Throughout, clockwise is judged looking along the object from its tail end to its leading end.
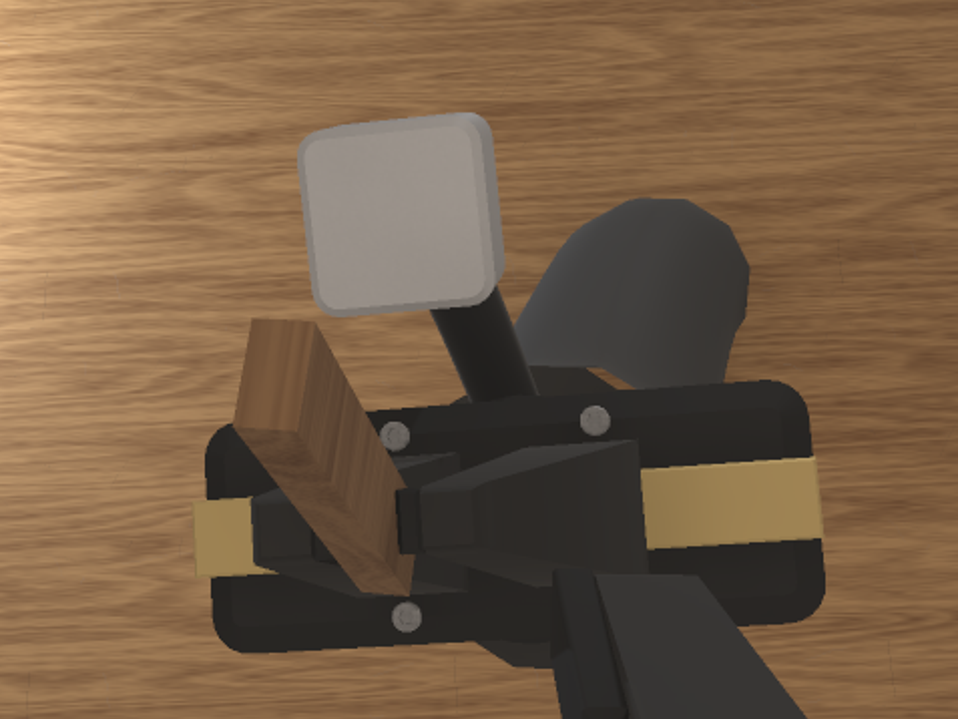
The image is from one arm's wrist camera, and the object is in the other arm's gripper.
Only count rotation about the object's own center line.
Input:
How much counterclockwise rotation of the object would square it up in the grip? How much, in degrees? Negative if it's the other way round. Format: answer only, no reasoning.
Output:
-8.8
